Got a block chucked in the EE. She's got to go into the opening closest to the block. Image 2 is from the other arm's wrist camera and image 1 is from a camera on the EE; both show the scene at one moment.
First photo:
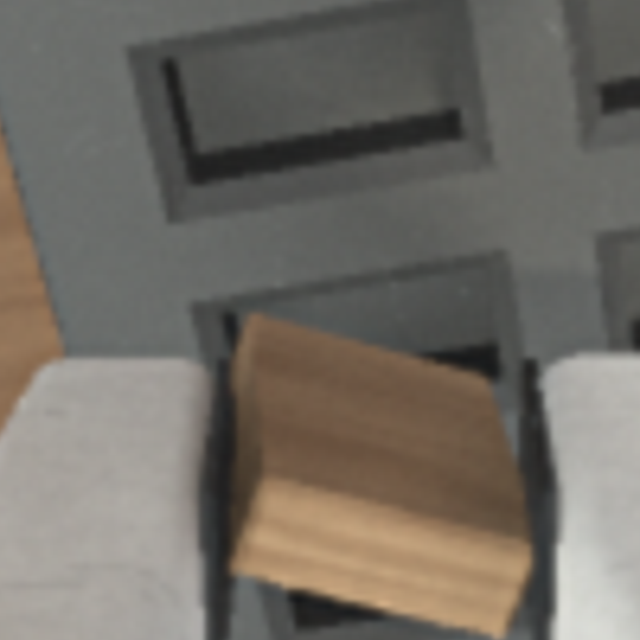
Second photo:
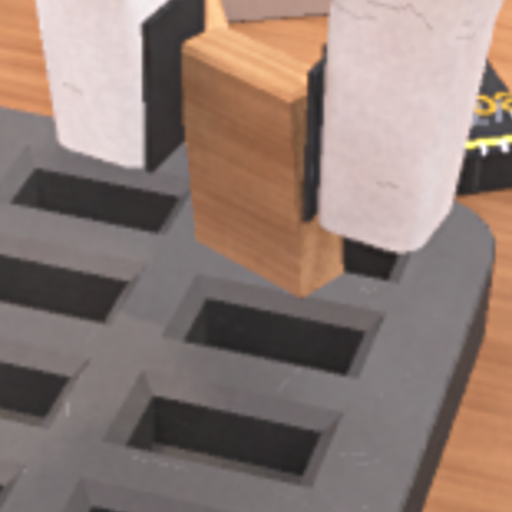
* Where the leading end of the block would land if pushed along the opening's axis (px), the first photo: [355, 316]

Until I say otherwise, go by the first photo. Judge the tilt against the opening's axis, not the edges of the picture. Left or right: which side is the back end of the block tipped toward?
Right

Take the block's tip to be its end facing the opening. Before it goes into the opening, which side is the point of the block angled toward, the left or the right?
It's angled toward the left.
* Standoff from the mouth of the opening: 0.95 cm
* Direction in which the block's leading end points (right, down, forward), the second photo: [0.03, 0.73, 0.68]
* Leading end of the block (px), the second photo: [268, 260]
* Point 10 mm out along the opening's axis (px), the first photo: [362, 430]
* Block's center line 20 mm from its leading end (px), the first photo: [387, 556]
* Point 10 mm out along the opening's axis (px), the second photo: [277, 239]

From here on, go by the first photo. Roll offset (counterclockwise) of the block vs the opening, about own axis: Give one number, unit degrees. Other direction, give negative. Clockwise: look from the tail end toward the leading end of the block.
-29

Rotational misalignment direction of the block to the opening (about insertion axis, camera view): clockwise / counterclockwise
clockwise
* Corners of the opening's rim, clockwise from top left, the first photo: [218, 322], [486, 276], [505, 391], [245, 434]
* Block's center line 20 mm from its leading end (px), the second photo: [254, 65]

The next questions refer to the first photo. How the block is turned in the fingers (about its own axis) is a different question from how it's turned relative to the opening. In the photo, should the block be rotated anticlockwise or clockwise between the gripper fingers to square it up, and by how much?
It should be rotated 19° anticlockwise between the fingers.

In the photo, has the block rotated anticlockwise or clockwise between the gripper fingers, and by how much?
It has rotated 19° clockwise between the fingers.

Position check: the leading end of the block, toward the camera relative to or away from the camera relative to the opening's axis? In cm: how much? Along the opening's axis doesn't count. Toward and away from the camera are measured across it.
Toward, 0.27 cm
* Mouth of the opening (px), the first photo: [363, 357]
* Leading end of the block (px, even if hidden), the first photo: [354, 383]
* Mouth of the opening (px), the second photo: [275, 324]
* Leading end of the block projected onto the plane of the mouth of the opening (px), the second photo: [266, 341]
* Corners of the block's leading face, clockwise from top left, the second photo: [203, 244], [237, 224], [336, 277], [301, 298]

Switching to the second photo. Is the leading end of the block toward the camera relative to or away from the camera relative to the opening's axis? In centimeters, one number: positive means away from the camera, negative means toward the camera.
-0.26

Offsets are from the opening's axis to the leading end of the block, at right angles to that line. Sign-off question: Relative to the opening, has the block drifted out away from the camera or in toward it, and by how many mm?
In toward the camera, 2.6 mm

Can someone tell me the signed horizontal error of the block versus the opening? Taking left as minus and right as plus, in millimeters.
-0.8 mm

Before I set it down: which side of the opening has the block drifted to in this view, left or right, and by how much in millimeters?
Left, 0.8 millimeters
